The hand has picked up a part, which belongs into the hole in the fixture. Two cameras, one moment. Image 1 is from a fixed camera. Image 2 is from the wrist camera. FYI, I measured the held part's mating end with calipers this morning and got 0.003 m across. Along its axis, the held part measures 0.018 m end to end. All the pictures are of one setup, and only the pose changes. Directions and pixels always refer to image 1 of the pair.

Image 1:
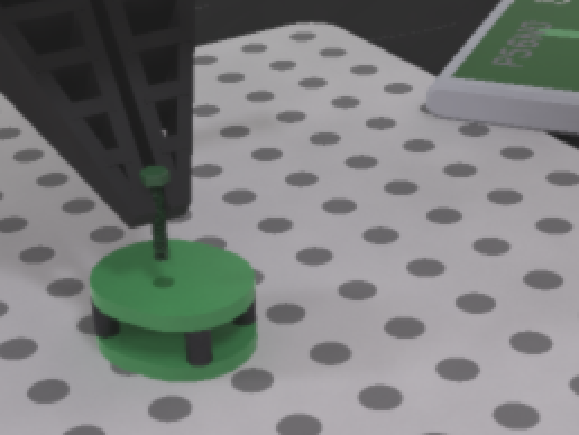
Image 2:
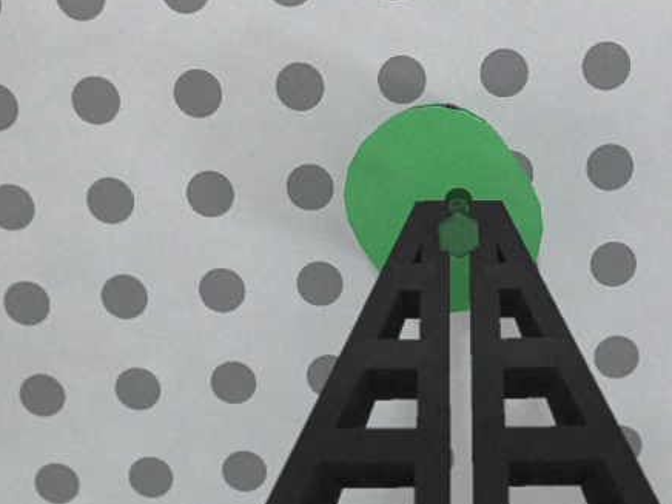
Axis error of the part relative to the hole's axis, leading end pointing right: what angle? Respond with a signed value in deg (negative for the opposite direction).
0
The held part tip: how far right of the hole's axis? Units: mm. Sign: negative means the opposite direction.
0
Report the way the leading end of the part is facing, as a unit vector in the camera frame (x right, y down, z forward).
[0.06, 0.84, 0.54]

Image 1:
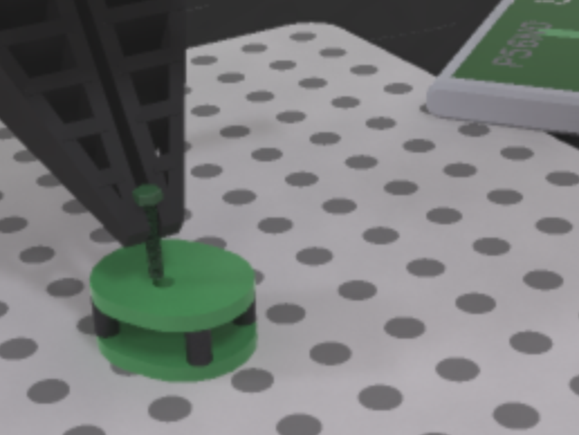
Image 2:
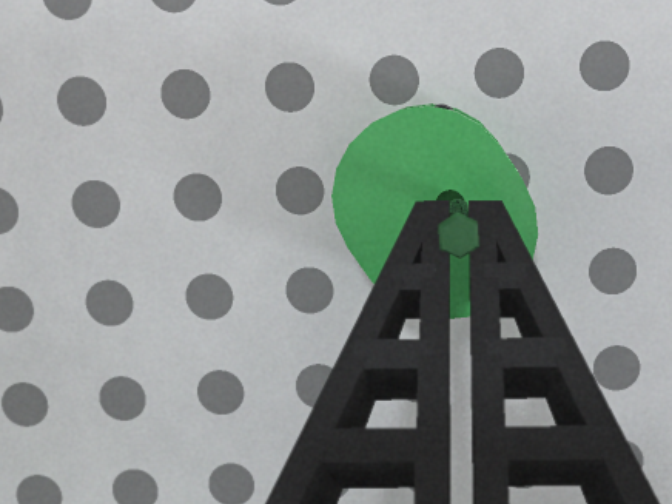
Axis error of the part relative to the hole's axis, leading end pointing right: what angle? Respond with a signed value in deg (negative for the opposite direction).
+1
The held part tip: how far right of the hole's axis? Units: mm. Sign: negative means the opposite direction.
-1
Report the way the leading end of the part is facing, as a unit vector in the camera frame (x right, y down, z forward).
[0.08, 0.84, 0.53]

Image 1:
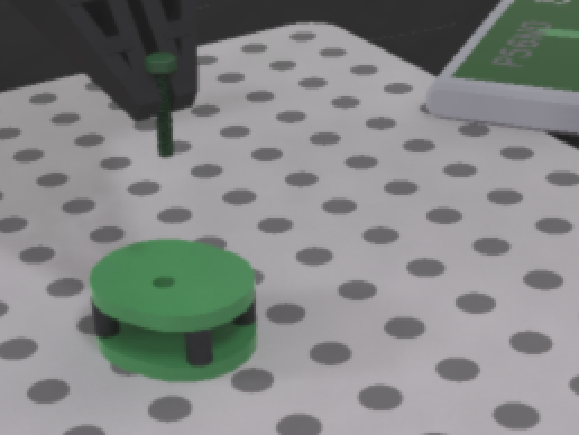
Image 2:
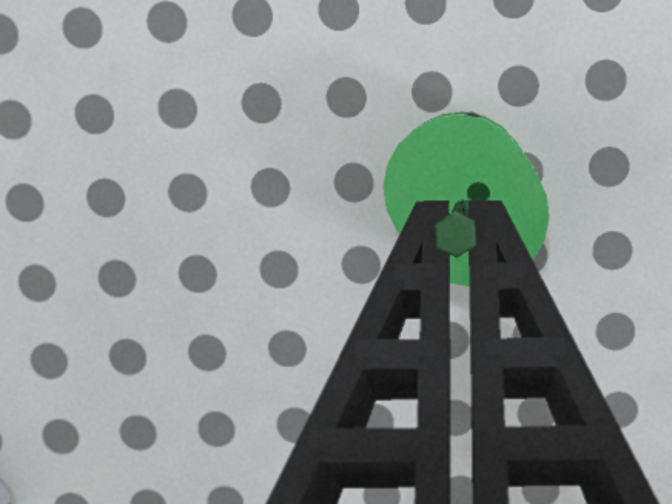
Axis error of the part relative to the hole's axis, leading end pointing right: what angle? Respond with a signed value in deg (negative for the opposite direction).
-1
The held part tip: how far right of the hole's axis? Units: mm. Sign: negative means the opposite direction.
+2
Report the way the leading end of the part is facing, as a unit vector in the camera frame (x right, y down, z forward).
[0.04, 0.84, 0.54]

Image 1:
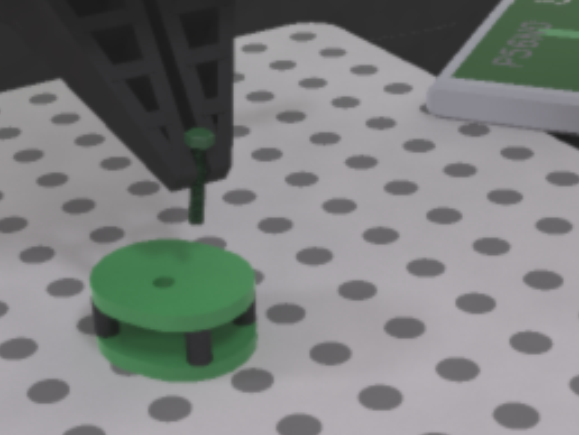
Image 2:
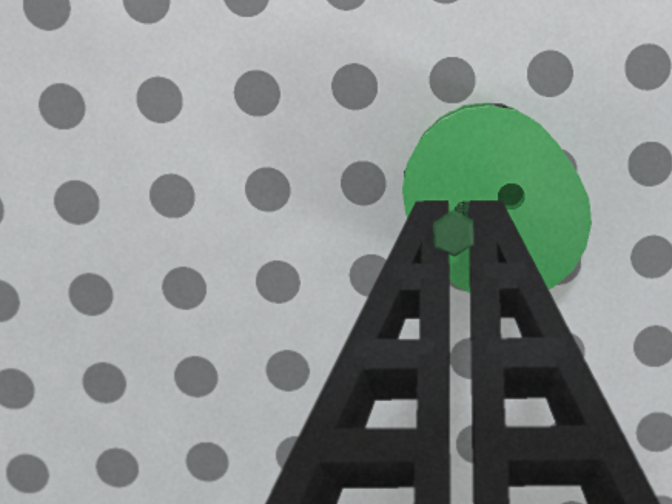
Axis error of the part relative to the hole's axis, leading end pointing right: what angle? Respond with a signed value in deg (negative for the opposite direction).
-6
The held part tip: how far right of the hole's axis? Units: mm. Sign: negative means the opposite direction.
+7
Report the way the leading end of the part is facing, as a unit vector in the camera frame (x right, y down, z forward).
[-0.04, 0.84, 0.54]

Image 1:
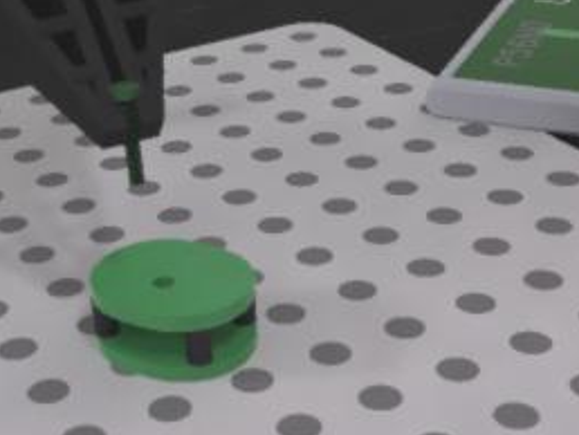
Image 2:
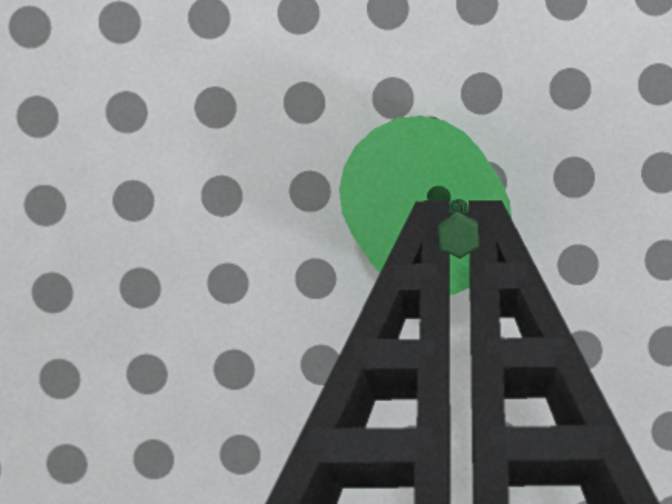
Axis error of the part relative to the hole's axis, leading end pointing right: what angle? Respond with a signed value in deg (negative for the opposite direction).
+2
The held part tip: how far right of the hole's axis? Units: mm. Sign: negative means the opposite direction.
-3
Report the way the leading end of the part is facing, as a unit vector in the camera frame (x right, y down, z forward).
[0.10, 0.88, 0.46]
